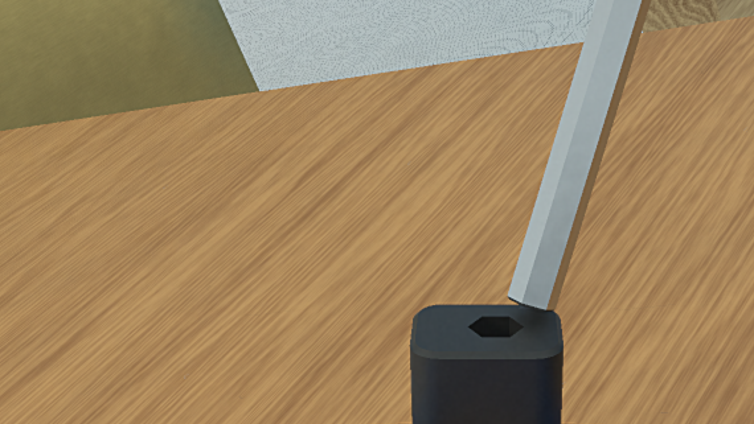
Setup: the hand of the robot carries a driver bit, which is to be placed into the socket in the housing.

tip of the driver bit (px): (530, 305)
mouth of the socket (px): (495, 326)
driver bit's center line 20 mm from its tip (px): (578, 149)
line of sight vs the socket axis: 65°
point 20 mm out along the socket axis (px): (496, 169)
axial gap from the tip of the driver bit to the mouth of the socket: 0.0011 m
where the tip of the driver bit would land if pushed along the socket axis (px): (530, 313)
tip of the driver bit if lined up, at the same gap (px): (495, 318)
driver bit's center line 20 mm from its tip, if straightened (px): (533, 149)

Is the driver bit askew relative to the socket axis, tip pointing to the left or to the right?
left

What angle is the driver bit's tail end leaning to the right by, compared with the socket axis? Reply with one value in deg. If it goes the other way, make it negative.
16

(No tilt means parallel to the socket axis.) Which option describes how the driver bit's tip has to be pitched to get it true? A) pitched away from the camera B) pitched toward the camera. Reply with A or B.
A

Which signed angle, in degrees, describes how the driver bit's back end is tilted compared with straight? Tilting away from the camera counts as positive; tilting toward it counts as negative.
+16°

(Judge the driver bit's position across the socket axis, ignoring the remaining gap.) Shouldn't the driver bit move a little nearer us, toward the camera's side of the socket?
Yes

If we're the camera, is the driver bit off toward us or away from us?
away from us

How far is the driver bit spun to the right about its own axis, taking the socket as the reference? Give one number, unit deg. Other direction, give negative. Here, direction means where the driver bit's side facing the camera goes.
2

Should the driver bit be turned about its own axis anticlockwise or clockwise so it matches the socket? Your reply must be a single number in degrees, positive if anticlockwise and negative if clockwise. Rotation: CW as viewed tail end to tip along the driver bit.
-2

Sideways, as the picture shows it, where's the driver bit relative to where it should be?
Too far right

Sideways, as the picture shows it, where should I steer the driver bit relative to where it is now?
Further left
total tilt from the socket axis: 23°
